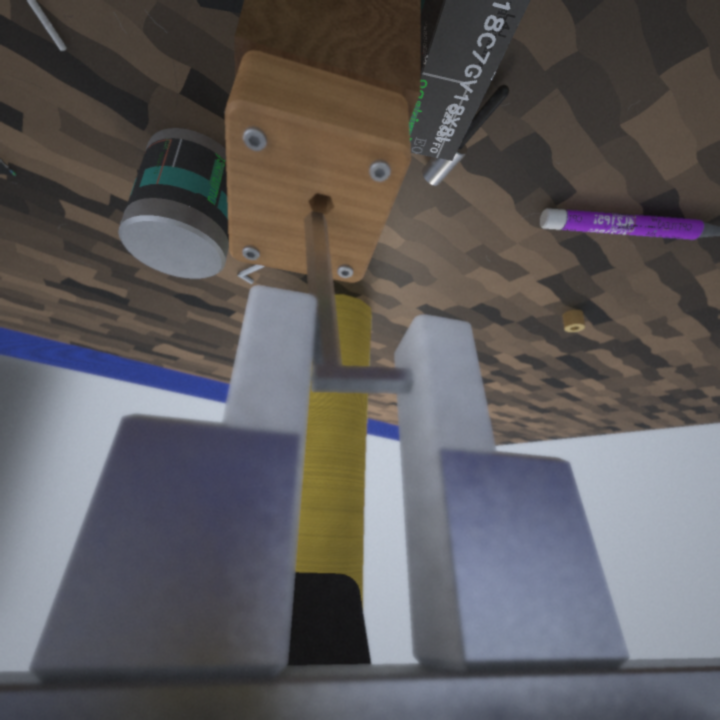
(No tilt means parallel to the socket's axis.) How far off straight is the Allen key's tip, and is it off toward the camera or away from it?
5°, away from the camera

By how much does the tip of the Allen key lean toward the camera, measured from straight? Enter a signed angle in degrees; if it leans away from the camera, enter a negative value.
-5°

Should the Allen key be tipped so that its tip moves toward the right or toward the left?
Its tip should move toward the right.

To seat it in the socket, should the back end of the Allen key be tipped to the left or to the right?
left

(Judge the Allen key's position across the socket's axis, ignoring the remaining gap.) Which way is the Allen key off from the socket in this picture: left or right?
left

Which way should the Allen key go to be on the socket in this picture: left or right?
right

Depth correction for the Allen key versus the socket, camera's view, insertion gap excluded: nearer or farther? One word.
nearer

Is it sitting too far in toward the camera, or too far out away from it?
Too far out away from it

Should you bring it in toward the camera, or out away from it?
In toward the camera
